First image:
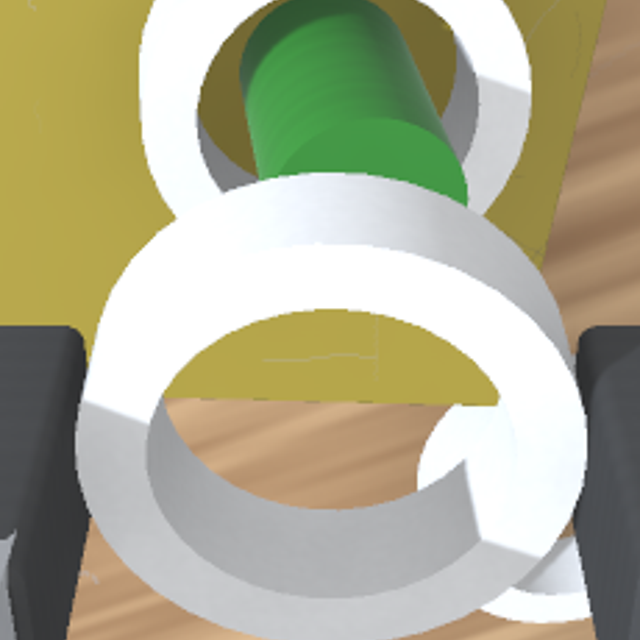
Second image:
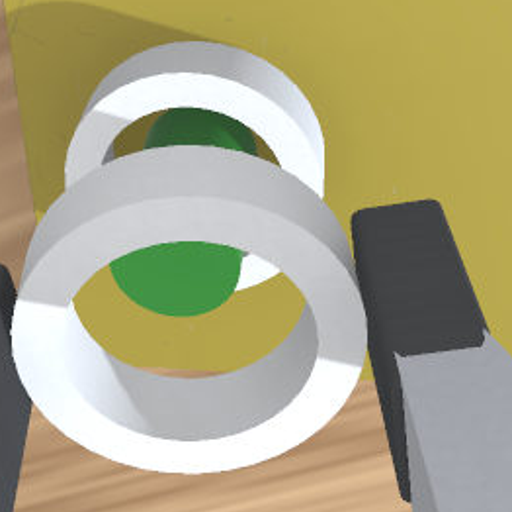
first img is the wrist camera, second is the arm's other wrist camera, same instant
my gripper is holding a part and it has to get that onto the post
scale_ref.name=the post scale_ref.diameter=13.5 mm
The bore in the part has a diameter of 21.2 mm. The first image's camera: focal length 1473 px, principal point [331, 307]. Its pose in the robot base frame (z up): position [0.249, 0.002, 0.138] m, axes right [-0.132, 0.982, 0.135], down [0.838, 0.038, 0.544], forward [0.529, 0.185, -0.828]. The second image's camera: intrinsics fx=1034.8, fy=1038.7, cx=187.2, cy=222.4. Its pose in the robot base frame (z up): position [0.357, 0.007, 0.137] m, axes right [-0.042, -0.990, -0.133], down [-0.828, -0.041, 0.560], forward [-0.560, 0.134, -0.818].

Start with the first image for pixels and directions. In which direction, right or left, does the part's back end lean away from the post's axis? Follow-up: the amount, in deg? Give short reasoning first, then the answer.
Leading end at [331, 379]
10 mm back along its center line: [331, 484]
If it were straight, that would be at [355, 483]
The difference has a component of 23.3 px left
At about 17.83 px/mm, that's 23.3 / 17.83 = 1.3 mm
Its back end leans asin(1.3 / 10) = 7° that way, so its leading end points right
Answer: Left, 7 deg

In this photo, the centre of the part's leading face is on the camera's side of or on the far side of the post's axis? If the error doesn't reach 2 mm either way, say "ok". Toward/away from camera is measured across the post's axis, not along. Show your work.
The first image: leading end at [331, 379], post at [368, 210]
The second image: leading end at [189, 288], post at [174, 265]
Let g be the gap along the axis, d the offset away from the first image's camera, and s the offset to the right in the first image
s ≈ -5.2 mm
In the first image it looks 9.2 mm out along the axis: 0.51 g + 0.86 d + 0.04 s = 9.2
In the second image it looks 1.7 mm out along the axis: 0.61 g - 0.65 d + 0.45 s = 1.7
Solving: g = 11.2 mm, d = 4.3 mm
Answer: Far side

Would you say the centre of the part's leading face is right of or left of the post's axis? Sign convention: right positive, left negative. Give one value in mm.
-5.2

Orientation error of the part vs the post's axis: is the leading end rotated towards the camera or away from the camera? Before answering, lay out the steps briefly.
If it were straight, the part would be seen about 37° from end-on
It's seen about 36° from end-on
Its back end leans 37 - 36 = 1° towards the camera, so its leading end points away from the camera
Answer: Away
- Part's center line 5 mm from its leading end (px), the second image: [189, 323]
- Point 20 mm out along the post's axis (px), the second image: [140, 404]
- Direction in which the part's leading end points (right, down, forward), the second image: [0.00, -0.55, 0.84]
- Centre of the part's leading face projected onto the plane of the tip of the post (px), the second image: [204, 217]
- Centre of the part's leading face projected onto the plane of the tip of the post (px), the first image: [309, 283]

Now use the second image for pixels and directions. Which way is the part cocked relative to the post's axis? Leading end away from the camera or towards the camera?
Away

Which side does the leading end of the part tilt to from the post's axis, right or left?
Left

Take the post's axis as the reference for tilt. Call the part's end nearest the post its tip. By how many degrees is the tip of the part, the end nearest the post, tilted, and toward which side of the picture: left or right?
7° to the left
